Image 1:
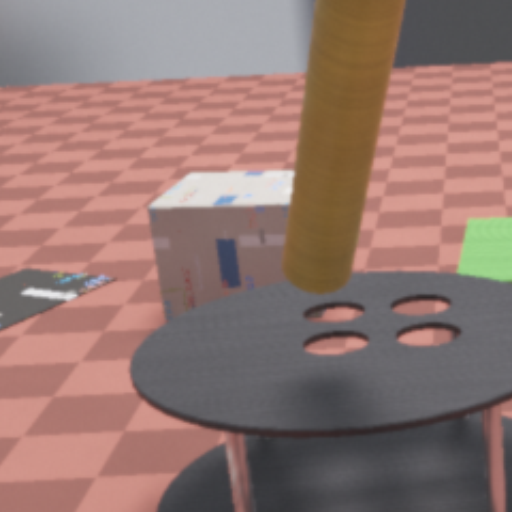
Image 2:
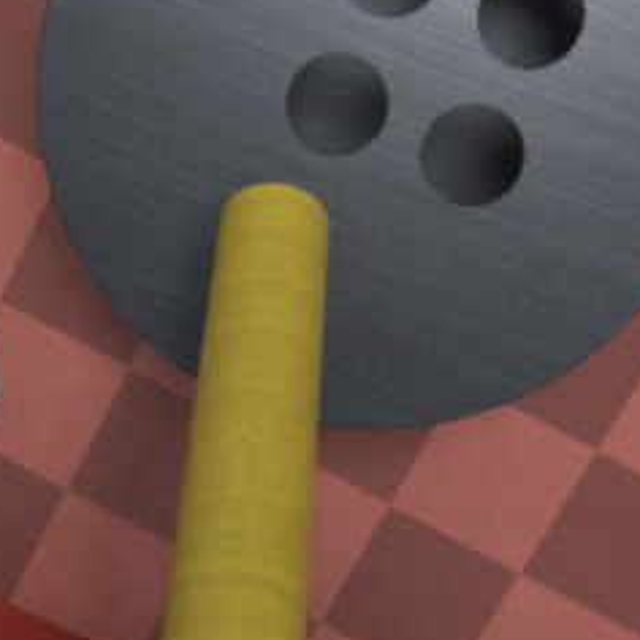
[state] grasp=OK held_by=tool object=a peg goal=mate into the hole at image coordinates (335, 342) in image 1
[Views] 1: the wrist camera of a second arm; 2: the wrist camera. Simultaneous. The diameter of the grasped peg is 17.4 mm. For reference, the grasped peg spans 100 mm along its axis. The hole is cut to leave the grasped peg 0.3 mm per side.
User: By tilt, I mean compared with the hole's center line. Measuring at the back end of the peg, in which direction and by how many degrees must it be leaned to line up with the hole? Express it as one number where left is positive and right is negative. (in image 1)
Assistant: +10.2°

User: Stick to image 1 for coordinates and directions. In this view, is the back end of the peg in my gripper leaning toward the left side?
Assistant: No

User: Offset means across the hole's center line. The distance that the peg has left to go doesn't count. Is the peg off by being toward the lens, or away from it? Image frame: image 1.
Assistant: Toward the lens, 18.6 mm.

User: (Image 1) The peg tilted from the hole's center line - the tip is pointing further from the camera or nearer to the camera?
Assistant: Further

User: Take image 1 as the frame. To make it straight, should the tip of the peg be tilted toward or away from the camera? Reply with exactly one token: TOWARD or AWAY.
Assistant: TOWARD
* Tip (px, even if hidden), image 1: (316, 270)
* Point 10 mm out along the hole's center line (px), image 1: (332, 307)
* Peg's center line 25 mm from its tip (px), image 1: (327, 200)
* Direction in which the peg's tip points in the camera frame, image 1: [-0.23, 0.59, 0.78]
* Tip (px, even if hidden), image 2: (274, 219)
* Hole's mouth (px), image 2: (337, 104)
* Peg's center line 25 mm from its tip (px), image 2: (263, 334)
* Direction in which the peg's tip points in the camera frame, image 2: [0.11, -0.73, 0.68]
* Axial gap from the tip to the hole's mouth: 26.3 mm
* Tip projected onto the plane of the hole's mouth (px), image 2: (284, 197)
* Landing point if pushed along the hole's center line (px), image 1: (326, 368)
